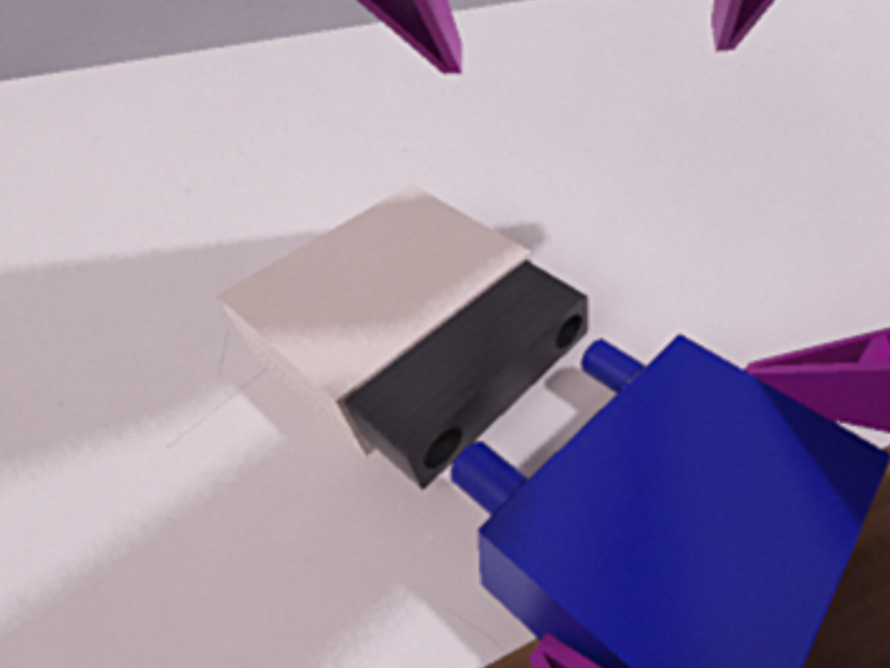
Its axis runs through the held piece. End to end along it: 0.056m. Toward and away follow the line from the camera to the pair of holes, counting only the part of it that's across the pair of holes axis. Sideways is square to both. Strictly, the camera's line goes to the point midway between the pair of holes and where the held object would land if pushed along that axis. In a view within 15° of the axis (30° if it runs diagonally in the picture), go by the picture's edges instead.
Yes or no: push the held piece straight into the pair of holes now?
No. Twist the held piece 8° anticlockwise, as seen from its back end. Then slide it straight in.

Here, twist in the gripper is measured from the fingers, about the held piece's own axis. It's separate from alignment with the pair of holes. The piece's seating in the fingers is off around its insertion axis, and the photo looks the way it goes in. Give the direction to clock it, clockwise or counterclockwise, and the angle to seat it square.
counterclockwise, 9°

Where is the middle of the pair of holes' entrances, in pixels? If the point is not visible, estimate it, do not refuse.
(511, 384)

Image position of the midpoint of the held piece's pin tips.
(534, 401)

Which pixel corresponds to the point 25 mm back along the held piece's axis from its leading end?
(645, 480)

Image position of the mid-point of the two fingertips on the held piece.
(668, 498)

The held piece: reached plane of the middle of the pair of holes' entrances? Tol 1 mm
No

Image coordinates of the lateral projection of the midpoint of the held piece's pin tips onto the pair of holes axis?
(535, 401)

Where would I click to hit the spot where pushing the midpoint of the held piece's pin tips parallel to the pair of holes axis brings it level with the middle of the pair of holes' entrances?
(511, 384)
